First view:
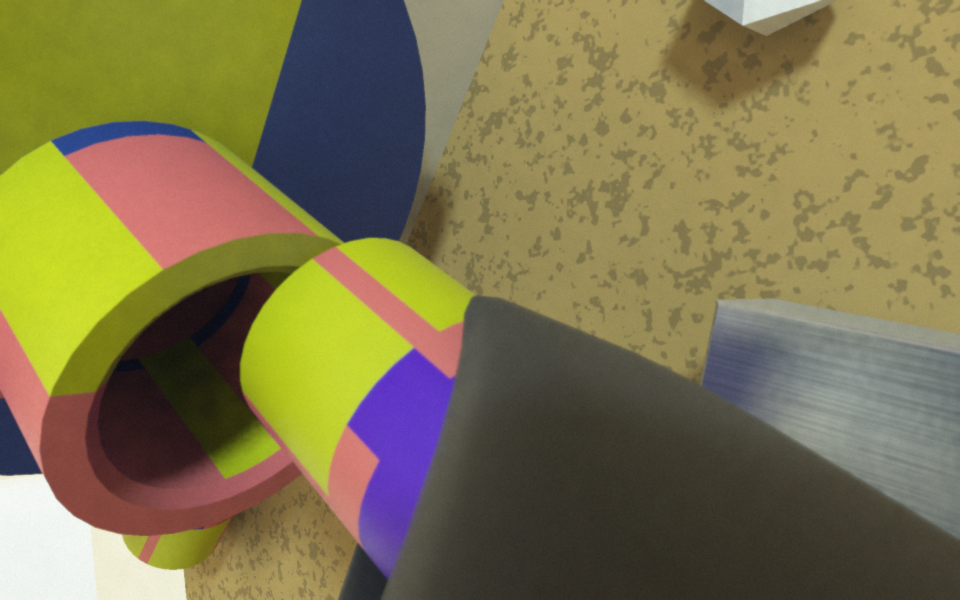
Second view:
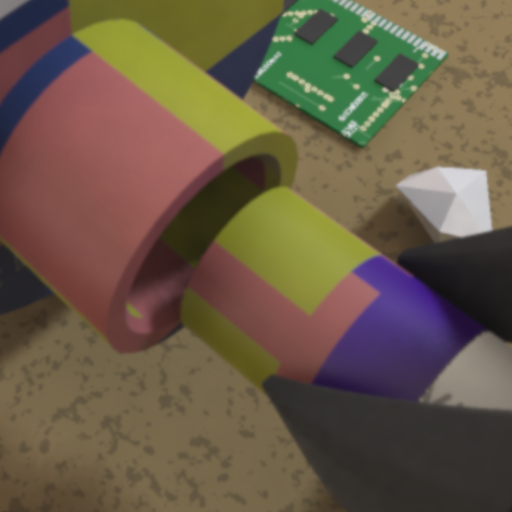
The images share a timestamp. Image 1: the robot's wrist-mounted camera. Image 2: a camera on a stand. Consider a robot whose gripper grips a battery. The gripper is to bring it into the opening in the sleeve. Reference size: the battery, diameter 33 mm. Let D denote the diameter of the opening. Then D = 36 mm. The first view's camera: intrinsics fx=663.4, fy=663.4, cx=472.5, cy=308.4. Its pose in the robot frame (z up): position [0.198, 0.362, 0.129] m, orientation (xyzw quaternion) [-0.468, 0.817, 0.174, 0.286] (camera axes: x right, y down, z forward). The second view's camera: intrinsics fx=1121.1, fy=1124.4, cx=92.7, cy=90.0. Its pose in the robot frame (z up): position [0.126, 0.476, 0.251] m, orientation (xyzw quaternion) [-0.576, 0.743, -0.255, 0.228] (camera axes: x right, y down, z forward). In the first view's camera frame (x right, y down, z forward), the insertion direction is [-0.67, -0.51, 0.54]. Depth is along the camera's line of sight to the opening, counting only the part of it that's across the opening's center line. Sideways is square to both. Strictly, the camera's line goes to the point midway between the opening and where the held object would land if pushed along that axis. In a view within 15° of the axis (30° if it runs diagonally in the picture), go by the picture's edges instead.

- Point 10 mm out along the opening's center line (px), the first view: x=283, y=438
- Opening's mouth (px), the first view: x=245, y=393
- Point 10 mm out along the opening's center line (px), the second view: x=247, y=280
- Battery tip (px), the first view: x=345, y=337
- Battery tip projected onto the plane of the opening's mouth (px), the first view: x=342, y=335
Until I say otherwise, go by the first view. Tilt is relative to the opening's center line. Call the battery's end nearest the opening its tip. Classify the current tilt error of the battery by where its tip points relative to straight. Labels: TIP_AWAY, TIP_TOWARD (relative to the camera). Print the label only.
TIP_AWAY
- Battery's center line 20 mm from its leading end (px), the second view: x=321, y=323
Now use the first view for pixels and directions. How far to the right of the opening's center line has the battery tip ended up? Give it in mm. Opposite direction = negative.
+15.3
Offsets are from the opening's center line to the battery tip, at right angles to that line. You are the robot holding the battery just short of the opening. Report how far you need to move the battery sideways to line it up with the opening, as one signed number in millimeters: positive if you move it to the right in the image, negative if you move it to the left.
-15.3 mm
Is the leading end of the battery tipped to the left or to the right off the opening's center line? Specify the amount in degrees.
0°
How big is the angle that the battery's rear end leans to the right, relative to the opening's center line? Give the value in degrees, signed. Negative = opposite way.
0
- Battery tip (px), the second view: x=238, y=258
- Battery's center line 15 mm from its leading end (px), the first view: x=406, y=395
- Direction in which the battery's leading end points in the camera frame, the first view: [-0.66, -0.50, 0.57]
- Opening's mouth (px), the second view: x=206, y=245
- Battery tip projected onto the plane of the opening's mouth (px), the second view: x=235, y=255
